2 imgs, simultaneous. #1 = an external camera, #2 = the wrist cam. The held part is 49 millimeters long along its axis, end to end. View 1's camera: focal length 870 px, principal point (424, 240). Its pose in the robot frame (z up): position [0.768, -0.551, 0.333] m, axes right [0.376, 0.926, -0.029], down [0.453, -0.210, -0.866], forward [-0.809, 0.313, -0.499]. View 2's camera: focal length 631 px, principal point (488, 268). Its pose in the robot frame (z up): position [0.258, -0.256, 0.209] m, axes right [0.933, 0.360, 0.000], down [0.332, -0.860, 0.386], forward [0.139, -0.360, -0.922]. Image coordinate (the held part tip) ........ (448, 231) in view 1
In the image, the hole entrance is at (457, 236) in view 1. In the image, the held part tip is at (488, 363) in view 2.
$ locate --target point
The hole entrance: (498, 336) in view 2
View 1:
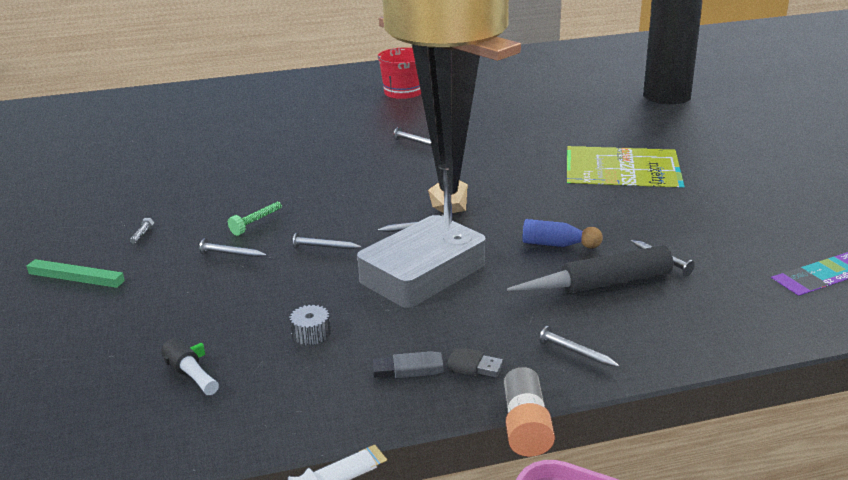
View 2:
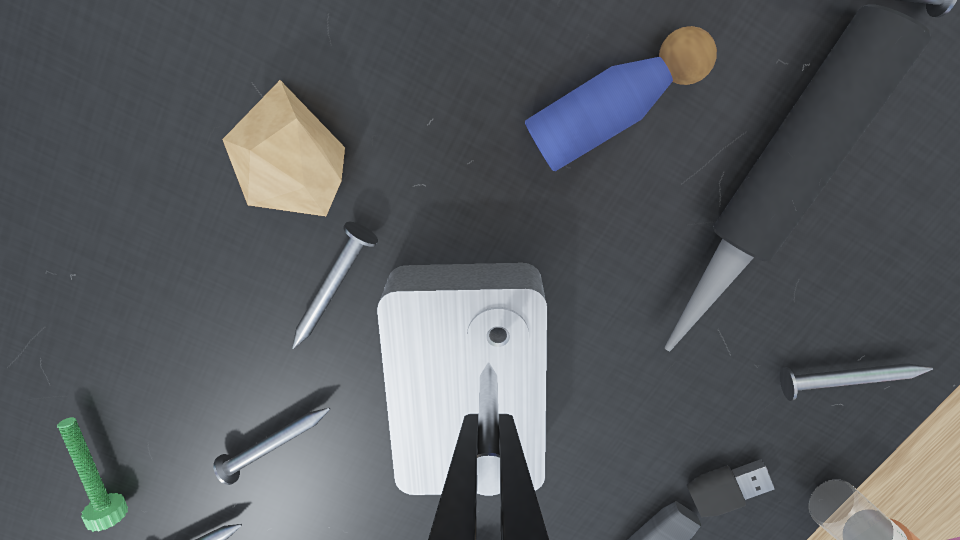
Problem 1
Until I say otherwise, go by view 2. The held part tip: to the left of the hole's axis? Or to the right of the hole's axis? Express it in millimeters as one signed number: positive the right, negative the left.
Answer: -3
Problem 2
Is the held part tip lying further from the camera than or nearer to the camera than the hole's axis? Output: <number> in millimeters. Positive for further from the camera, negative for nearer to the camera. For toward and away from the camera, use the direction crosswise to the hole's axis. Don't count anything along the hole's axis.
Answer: 6
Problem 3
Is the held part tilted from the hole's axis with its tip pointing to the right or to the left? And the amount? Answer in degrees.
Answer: 0°
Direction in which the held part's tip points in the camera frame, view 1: [0.03, 0.87, 0.50]
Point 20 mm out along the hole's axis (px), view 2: (499, 371)
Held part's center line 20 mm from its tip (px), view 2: (488, 401)
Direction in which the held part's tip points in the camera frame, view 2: [0.00, -0.39, 0.92]
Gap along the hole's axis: 6 mm
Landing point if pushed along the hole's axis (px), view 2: (488, 353)
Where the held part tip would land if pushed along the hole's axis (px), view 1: (448, 238)
